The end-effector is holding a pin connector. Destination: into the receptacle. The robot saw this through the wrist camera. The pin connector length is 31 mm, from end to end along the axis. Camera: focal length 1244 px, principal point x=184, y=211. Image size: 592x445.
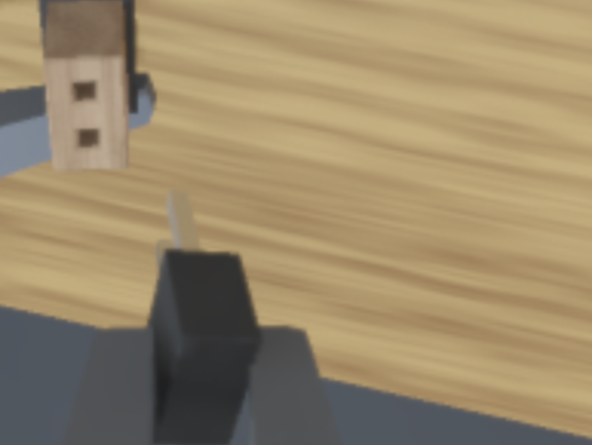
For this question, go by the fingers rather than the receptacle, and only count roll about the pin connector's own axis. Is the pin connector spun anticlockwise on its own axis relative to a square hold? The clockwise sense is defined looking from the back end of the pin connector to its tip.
No

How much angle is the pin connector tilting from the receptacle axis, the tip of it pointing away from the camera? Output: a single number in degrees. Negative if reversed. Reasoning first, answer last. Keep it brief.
Tip at x=171, y=223
30 mm back along its center line: x=205, y=388
If it were straight, that would be at x=180, y=391
The difference has a component of 1.0 px nearer to the camera
At about 6.34 px/mm, that's 1.0 / 6.34 = 0.2 mm
Its back end leans asin(0.2 / 30) = 0° that way
Final answer: 0

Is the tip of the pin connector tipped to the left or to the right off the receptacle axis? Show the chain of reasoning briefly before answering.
Tip at x=171, y=223
30 mm back along its center line: x=205, y=388
If it were straight, that would be at x=180, y=391
The difference has a component of 25.3 px to the right
At about 9.01 px/mm, that's 25.3 / 9.01 = 2.8 mm
Its back end leans asin(2.8 / 30) = 5° that way, so its tip points to the left
Final answer: Left

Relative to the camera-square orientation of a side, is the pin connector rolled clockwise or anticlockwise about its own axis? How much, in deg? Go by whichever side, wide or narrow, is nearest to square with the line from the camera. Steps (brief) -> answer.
Across its tip, its midline runs from x=162, y=222 to x=180, y=223
Square to the camera, that would run from x=162, y=224 to x=180, y=221
So it's rolled about 20° clockwise
Final answer: 20° clockwise

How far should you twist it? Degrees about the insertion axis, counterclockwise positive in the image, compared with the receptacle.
+12

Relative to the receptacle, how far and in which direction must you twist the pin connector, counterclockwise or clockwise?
Twist it 12° counterclockwise.

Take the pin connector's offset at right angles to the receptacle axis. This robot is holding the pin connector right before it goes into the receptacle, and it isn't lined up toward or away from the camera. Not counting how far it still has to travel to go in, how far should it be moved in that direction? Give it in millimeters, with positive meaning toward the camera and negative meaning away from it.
+1.6 mm

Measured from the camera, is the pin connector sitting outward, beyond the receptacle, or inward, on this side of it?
Outward

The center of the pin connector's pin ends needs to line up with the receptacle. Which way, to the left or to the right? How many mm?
11.3 mm left

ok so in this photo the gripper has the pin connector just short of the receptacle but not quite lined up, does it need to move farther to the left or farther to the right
farther to the left
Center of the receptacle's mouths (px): x=87, y=116
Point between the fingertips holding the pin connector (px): x=201, y=341
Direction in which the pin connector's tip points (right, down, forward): [-0.14, -0.61, 0.78]
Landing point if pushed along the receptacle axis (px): x=165, y=125
